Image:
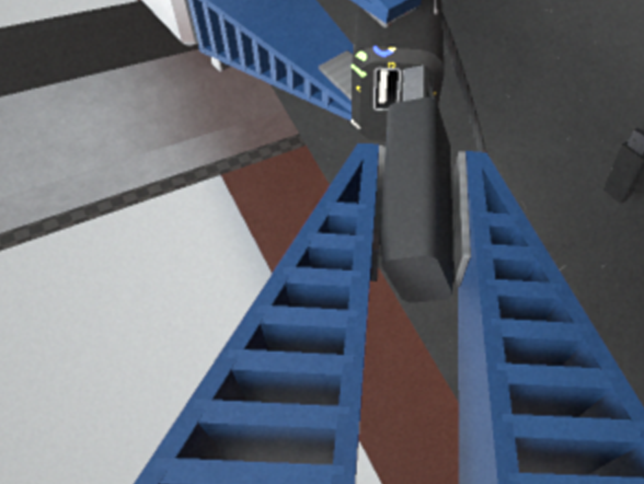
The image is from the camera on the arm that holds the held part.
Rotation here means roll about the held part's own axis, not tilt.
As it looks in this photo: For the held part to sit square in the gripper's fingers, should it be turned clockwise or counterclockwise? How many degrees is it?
Clockwise, 20°
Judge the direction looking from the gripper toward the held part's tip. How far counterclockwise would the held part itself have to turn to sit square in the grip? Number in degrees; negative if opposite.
-20
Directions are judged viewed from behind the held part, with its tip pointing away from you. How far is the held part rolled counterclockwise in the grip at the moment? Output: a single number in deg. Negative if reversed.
20
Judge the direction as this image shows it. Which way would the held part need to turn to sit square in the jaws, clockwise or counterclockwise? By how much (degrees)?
Clockwise, 20°
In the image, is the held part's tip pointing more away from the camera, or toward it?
Away
